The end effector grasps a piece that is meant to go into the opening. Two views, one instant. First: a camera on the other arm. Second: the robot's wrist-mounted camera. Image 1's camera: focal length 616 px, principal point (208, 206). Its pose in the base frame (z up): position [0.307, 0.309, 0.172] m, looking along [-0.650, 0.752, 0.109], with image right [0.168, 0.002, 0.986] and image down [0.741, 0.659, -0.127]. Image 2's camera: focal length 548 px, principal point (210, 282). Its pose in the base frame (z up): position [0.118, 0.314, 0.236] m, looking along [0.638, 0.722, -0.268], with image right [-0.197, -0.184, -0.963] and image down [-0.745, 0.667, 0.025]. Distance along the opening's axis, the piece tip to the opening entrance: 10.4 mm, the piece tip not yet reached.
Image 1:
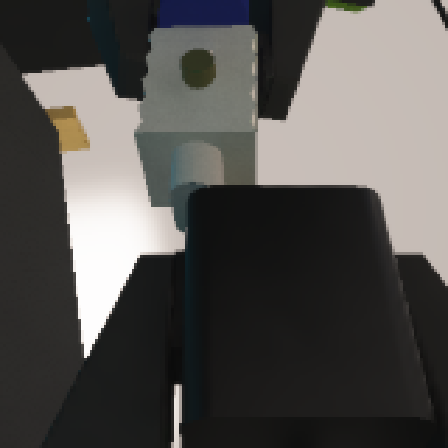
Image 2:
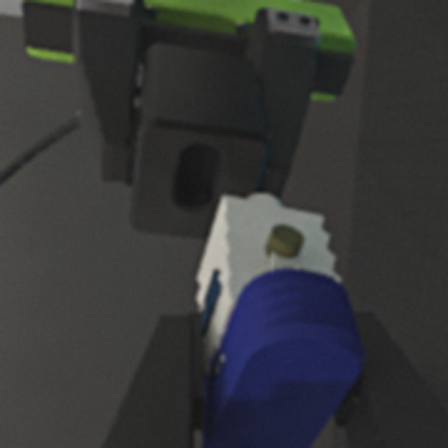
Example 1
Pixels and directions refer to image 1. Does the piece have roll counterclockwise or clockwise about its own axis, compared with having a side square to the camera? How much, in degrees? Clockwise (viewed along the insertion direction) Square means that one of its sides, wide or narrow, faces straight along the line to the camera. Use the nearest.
Clockwise, 7°

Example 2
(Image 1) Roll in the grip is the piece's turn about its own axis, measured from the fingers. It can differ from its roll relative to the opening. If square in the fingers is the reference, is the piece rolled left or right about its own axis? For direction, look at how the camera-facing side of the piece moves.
Left

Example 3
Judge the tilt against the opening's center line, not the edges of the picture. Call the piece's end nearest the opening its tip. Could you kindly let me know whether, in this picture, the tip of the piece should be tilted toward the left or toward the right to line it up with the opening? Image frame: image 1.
The tip should be tilted toward the right.

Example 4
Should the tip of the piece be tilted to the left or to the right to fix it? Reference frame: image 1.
The tip should be tilted to the right.

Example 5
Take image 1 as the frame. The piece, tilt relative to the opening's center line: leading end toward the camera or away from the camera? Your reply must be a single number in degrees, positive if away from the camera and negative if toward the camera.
6

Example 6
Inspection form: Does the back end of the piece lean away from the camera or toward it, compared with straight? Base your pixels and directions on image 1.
The back end leans 6° toward the camera.

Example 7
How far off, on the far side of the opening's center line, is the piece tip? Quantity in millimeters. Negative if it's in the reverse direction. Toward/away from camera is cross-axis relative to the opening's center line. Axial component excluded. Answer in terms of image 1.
4.0

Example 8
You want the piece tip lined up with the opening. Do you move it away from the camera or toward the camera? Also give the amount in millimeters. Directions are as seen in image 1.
Toward, 4.0 mm

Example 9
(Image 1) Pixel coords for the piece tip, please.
(196, 211)

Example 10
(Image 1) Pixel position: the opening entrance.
(278, 234)

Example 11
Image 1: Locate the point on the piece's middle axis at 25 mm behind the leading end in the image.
(202, 125)

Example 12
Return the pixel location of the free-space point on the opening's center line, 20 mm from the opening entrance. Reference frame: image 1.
(271, 162)

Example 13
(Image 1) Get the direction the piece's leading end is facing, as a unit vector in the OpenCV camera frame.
[-0.05, 0.81, -0.58]

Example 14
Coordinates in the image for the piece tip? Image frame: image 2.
(255, 225)

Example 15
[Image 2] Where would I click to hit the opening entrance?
(197, 179)

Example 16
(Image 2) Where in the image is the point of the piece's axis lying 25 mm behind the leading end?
(262, 287)

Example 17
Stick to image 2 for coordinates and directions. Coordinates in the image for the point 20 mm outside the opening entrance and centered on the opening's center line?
(199, 228)

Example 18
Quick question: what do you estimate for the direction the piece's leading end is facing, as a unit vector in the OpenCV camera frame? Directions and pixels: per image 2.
[0.00, -0.66, 0.75]

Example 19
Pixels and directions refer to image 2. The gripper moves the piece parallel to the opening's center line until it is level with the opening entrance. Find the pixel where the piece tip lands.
(251, 200)

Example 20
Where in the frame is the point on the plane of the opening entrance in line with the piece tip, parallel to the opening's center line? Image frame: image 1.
(196, 249)

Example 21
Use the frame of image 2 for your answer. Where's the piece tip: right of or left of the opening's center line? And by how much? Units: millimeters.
Right, 14.4 mm

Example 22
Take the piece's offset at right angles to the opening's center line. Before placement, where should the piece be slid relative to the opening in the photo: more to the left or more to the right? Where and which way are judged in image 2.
It should be slid more to the left.

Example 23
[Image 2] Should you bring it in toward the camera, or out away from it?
In toward the camera

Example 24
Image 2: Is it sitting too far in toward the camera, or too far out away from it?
Too far out away from it
